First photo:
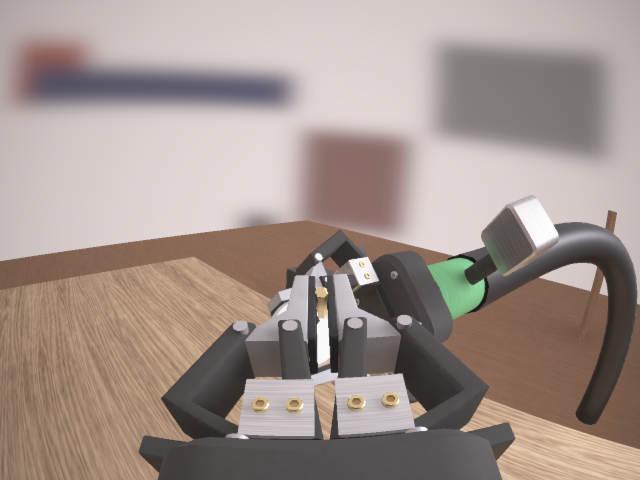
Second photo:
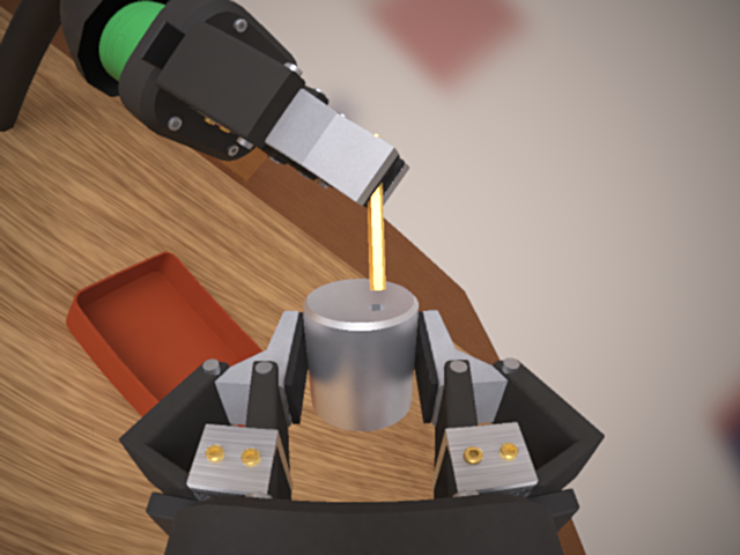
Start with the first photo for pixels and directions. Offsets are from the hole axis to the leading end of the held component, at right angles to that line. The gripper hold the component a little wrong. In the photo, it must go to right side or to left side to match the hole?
Left side

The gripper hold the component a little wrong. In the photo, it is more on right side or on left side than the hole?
Right side

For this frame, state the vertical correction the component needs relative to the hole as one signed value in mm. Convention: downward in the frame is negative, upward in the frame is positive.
-0.8 mm

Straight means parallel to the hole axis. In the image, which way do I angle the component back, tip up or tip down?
Tip down

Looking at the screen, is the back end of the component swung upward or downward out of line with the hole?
downward

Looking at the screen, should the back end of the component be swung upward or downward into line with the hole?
upward

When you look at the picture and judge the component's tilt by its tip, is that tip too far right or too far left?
The tip is too far right.

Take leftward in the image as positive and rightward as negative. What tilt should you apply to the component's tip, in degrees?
20°

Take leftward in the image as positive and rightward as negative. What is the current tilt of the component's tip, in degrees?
-20°
